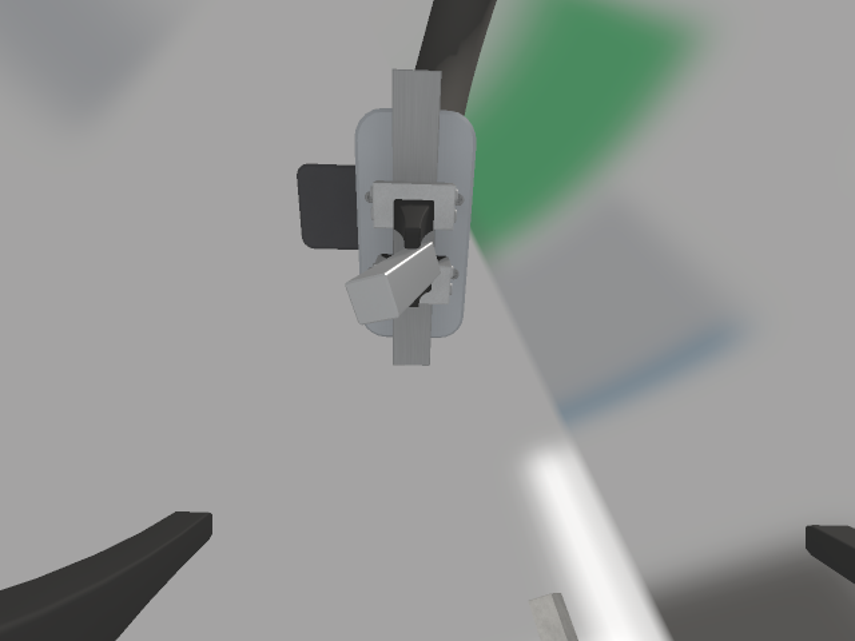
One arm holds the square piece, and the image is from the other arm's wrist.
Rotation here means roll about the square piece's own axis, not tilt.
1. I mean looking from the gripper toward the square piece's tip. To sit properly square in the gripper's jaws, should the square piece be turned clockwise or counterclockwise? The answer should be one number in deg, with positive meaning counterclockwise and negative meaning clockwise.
19
